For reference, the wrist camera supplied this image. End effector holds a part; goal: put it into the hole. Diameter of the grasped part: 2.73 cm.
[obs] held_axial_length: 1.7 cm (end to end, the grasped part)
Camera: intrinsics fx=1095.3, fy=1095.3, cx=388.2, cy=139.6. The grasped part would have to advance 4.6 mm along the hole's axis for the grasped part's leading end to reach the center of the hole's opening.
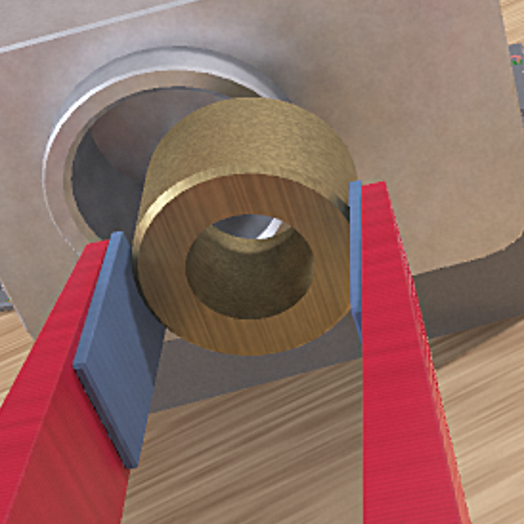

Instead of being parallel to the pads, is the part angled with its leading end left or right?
Left

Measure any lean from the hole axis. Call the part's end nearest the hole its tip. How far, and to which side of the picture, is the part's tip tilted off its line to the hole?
3° to the right

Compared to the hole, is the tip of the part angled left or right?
Right.

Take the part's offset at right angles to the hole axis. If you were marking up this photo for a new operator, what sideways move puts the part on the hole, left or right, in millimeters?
Left, 10 mm

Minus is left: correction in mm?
-10 mm

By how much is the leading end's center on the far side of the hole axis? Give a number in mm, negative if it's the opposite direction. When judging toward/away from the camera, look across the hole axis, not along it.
-2
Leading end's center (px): [253, 191]
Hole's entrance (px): [179, 186]
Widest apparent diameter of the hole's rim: 214 px
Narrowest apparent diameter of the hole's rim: 178 px
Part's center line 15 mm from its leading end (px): [250, 258]
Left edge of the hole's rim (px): [70, 187]
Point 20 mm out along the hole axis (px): [174, 278]
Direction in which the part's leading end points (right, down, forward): [-0.09, -0.48, 0.87]
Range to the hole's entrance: 14.8 cm
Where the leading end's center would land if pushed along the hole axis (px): [252, 172]
